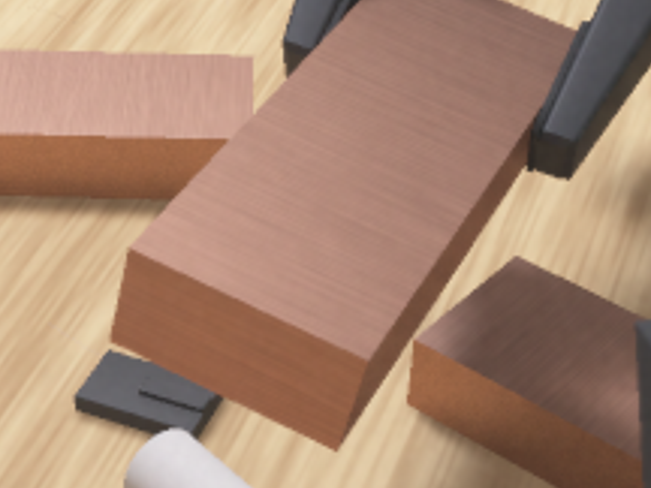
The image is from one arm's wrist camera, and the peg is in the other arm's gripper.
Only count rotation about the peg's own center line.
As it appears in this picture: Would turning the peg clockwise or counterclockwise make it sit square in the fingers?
counterclockwise
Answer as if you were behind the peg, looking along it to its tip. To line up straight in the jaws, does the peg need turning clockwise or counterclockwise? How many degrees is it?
clockwise, 4°
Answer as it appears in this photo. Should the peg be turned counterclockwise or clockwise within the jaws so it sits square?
counterclockwise
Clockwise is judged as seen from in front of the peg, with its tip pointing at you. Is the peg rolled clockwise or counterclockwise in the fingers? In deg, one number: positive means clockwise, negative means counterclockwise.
4
